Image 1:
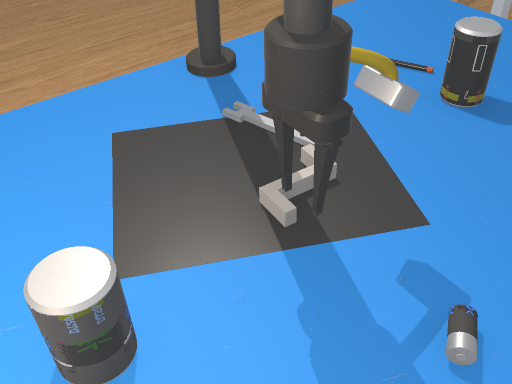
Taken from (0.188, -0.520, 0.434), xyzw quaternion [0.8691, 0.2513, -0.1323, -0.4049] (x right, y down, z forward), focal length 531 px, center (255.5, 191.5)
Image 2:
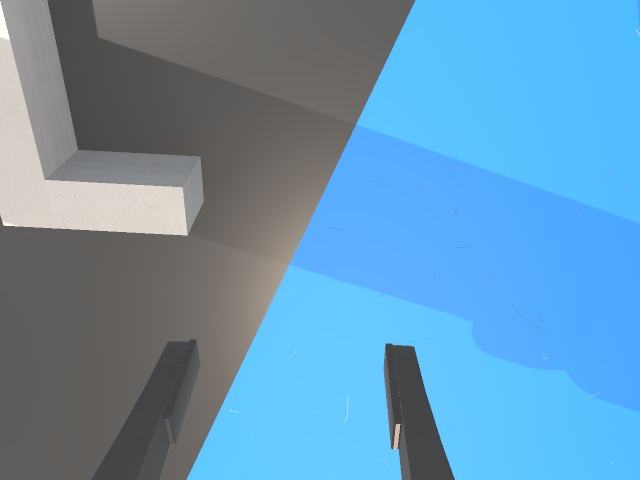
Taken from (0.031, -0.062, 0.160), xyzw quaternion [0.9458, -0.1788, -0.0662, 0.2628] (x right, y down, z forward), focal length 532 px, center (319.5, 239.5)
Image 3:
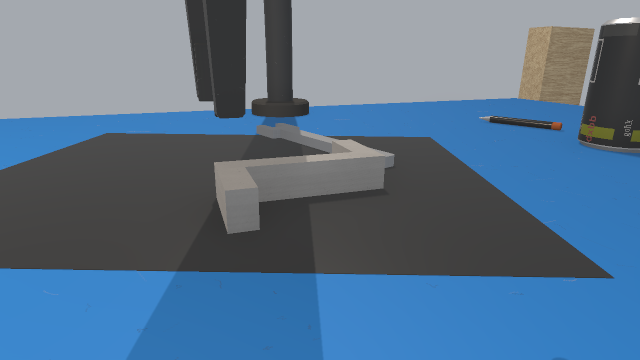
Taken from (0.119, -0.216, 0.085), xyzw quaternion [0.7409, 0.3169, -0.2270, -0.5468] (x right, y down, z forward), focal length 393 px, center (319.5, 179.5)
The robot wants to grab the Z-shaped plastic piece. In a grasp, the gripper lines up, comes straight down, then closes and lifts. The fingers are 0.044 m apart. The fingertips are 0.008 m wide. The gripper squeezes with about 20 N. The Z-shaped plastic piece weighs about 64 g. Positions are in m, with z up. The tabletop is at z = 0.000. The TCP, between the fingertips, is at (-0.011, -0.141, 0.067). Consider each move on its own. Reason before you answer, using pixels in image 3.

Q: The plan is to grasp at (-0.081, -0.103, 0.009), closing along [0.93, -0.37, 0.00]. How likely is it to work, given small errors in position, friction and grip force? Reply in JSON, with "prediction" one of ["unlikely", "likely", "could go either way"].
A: Open fingertips: (215, 179) and (227, 201)
Their height above the table: 0.009 m
Way in: a finger hits the Z-shaped plastic piece at (233, 177).
Answer: {"prediction": "unlikely"}

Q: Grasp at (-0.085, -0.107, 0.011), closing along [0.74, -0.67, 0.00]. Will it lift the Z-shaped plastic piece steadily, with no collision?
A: Open fingertips: (217, 175) and (200, 198)
Their height above the table: 0.011 m
Way in: clear.
The fingers overlap it by 0.012 m from their tips.
They only catch its edge, so the first finger pushes it aside.
Answer: No

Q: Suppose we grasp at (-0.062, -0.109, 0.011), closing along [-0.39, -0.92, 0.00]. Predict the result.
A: Open fingertips: (187, 201) and (268, 192)
Their height above the table: 0.011 m
Way in: clear.
The fingers overlap it by 0.012 m from their tips.
Width at the pads: 0.016 m
Once gripped, the pads press on it head-on.
Weight: about 64 g
Center of mass: (303, 176), 0.052 m horizontally from the middle of where it's gripped
The pads can hold that.
Answer: It's held firmly, and lifts cleanly.

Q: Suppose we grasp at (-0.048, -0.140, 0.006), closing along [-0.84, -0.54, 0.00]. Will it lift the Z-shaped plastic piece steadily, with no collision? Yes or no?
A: Open fingertips: (148, 224) and (231, 233)
Their height above the table: 0.006 m
Way in: clear.
Between the pads: nothing. They close 0.007 m to the side of it.
Answer: No
